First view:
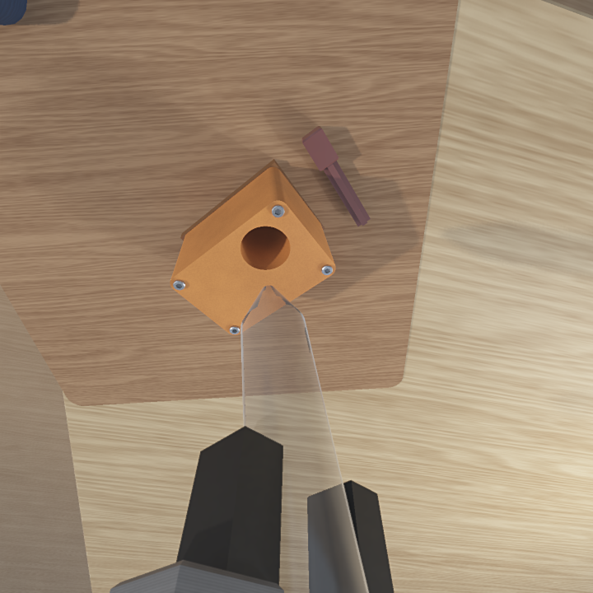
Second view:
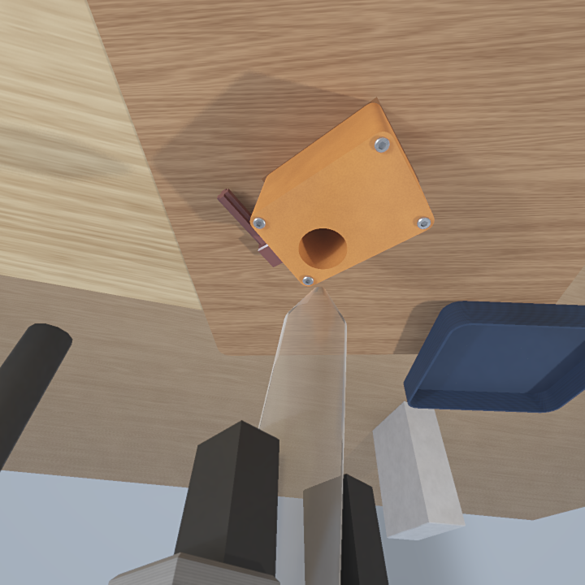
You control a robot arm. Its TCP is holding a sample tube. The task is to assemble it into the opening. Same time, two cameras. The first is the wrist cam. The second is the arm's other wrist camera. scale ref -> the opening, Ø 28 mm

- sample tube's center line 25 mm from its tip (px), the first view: (273, 328)

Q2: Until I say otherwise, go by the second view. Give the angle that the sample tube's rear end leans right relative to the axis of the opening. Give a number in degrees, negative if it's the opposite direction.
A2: -3

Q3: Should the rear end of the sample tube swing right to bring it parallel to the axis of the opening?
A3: yes
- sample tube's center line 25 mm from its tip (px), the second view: (314, 327)

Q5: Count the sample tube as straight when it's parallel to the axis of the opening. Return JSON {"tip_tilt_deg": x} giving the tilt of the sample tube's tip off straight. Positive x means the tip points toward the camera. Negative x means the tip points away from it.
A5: {"tip_tilt_deg": -3}

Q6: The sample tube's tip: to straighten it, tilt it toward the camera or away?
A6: Toward, by 3°.
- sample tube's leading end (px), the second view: (319, 292)
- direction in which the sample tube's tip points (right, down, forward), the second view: [0.14, -0.61, 0.78]
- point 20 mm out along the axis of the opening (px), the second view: (321, 270)
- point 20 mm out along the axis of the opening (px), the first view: (266, 268)
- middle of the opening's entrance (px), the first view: (265, 249)
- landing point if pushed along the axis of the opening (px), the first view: (266, 250)
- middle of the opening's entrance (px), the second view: (322, 249)
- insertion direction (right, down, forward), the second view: [0.10, -0.65, 0.75]
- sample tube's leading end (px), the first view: (268, 291)
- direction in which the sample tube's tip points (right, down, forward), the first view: [-0.14, -0.64, 0.76]
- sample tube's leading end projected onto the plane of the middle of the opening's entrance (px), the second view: (322, 248)
